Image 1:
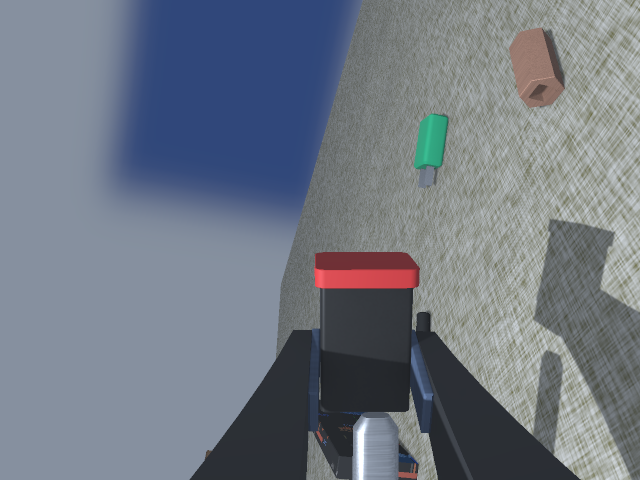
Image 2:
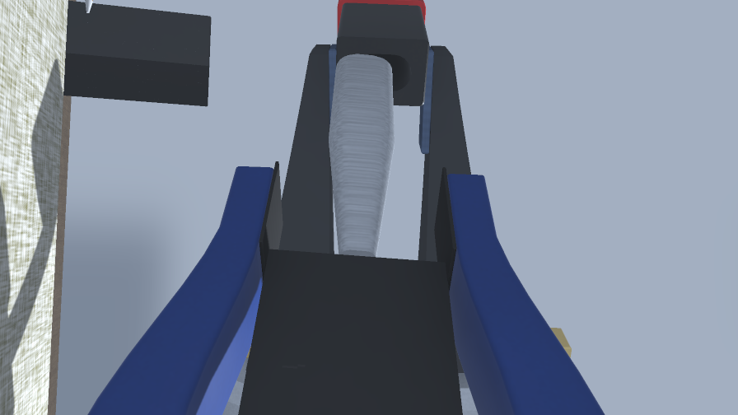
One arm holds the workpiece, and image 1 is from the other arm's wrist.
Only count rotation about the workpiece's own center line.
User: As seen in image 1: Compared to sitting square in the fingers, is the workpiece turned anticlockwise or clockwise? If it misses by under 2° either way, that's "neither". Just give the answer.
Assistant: anticlockwise

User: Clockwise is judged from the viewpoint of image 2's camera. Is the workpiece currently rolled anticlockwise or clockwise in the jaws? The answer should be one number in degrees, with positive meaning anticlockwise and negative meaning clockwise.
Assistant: -3

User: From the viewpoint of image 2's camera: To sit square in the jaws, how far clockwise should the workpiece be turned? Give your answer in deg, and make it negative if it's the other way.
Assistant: -3

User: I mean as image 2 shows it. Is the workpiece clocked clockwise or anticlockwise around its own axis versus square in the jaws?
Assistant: clockwise

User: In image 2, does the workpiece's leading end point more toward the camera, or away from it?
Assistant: away
